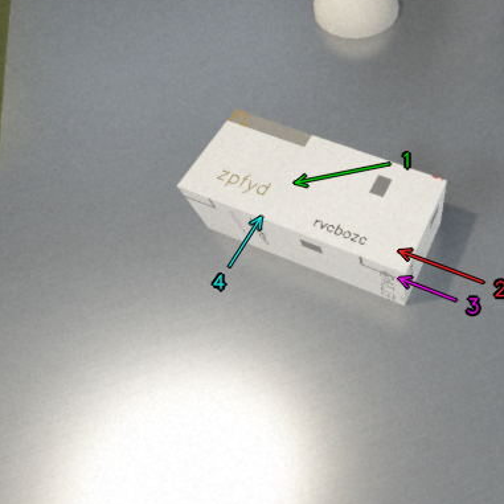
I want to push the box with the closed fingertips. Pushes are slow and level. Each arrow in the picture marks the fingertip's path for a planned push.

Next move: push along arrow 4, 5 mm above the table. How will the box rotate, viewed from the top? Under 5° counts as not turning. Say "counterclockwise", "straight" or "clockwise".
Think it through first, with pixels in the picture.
The push goes from (229, 266) to (260, 217).
In the picture, it goes mostly up.
The center of mass is at (318, 206). Projected to the push's height, it's at (323, 221).
The push's line passes left of the center of mass.
Pushing up, left of the center of mass, turns it clockwise.
Answer: clockwise
